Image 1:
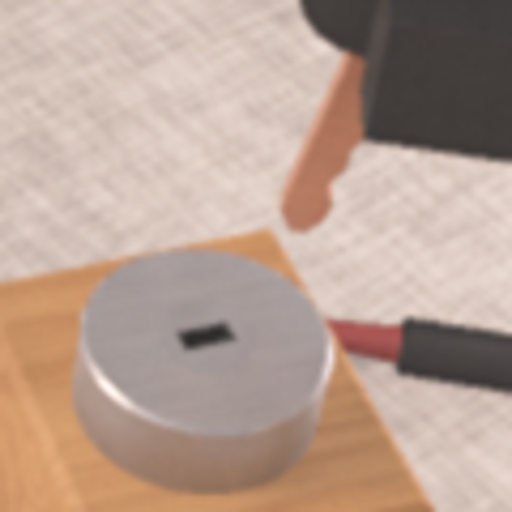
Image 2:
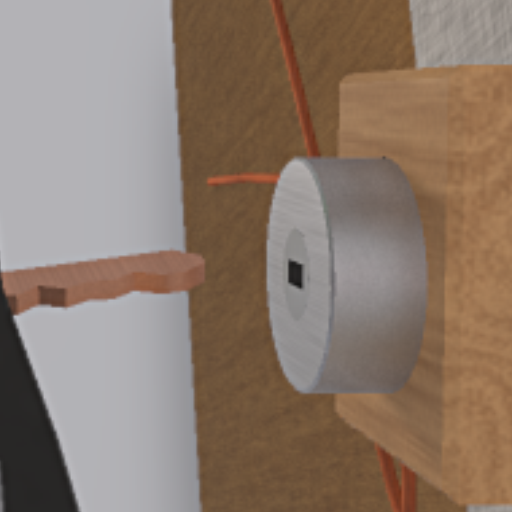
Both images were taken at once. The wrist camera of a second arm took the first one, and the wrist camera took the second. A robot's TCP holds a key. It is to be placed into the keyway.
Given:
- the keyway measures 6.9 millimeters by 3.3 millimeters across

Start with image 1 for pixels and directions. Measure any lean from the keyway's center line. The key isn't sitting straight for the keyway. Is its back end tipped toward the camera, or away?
Toward
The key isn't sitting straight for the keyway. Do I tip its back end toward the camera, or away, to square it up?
Away
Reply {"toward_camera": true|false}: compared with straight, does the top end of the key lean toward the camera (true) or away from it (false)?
{"toward_camera": true}
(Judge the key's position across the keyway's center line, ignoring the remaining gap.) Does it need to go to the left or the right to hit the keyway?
left
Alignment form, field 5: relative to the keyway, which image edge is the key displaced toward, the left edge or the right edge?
Right edge
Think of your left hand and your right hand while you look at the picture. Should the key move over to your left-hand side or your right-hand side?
It should move over to the left-hand side.
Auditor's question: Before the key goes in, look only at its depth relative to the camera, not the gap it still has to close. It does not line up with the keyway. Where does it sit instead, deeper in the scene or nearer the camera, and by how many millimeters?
Deeper in the scene, 7 mm
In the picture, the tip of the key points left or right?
left
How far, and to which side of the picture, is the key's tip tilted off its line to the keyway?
9.3° to the left
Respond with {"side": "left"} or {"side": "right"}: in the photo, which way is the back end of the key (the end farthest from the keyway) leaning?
{"side": "right"}
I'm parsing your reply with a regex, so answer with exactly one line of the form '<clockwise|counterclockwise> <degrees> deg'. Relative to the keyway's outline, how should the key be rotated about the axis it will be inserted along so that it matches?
counterclockwise 22.3 deg
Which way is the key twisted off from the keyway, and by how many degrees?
Clockwise, 22.3°
